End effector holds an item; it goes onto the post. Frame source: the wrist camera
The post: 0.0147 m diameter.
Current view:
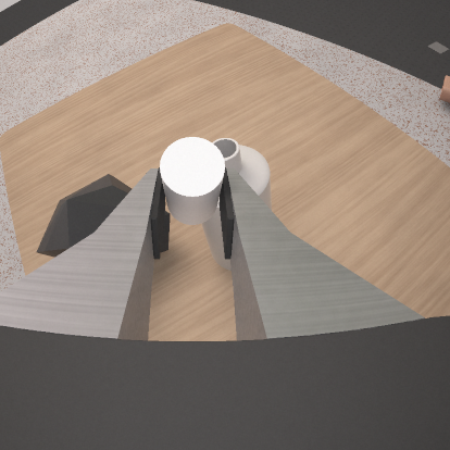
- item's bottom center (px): [192, 200]
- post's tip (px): [223, 148]
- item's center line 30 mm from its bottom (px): [192, 167]
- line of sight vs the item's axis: 18.4°
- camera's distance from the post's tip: 17.1 cm
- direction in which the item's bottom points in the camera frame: [0.00, 0.41, 0.91]
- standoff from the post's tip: 15.4 mm
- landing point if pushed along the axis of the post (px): [200, 223]
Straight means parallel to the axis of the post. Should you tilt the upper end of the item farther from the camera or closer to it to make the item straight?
farther
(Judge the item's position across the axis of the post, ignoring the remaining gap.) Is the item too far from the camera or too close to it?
Too close to the camera, by 37.1 mm.
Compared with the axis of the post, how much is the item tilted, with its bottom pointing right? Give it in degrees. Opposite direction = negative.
-7.8
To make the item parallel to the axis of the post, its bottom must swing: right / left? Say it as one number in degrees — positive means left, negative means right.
-7.8
